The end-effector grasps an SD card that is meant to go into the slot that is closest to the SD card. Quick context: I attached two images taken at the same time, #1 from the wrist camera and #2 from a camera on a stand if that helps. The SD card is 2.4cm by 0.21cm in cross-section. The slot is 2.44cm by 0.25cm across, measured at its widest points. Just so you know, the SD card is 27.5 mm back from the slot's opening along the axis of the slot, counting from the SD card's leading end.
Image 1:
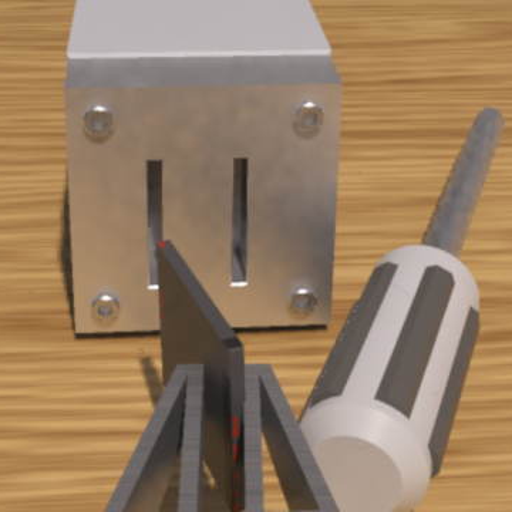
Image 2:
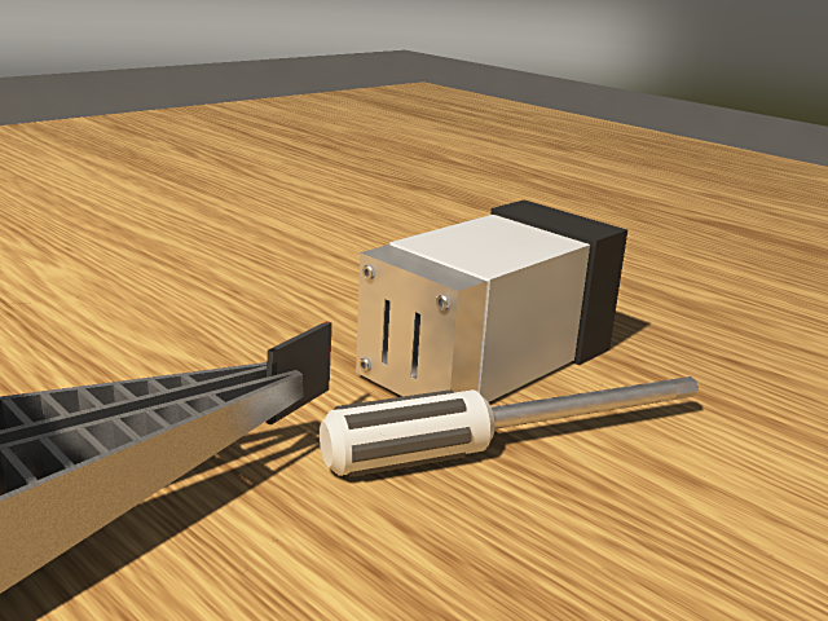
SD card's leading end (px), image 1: (165, 312)
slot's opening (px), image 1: (155, 225)
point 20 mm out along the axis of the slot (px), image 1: (156, 286)
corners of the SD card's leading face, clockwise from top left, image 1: (155, 241), (169, 238), (175, 380), (162, 383)
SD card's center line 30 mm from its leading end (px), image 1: (233, 424)
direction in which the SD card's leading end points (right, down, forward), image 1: [-0.35, -0.29, 0.89]
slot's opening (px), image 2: (385, 332)
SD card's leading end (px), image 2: (328, 355)
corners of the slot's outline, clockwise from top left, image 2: (384, 299), (389, 301), (386, 365), (381, 362)
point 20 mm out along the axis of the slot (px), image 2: (342, 348)
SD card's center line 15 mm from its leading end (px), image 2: (301, 370)
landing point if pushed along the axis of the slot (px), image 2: (388, 333)
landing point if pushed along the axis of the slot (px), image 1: (162, 224)
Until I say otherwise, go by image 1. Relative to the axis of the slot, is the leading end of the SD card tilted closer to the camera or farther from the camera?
farther
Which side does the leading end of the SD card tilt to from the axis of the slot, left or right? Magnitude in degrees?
left, 15.4 degrees
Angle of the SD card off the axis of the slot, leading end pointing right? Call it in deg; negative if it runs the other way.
-15.4
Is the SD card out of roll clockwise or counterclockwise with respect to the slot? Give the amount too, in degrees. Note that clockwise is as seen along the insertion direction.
counterclockwise, 1.2 degrees
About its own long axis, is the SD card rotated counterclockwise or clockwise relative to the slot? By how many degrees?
counterclockwise, 1.2 degrees
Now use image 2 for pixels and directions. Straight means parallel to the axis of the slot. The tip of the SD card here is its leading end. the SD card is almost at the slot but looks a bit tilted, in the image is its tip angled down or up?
its tip is angled up.
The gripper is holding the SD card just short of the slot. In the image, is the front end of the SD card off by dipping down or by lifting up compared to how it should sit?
up
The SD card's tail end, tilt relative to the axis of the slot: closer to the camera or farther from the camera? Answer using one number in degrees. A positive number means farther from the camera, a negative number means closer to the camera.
-14.8
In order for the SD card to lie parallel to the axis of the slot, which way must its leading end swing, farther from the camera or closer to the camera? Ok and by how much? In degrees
closer, 14.8 degrees
